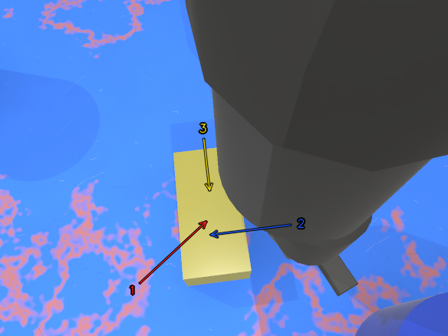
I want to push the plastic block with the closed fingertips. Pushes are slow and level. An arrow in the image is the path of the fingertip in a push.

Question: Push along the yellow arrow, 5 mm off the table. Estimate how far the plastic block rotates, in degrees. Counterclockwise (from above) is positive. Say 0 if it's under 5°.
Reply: 0

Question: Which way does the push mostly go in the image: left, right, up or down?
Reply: down

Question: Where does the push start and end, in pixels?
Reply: From (203, 138) to (209, 190)
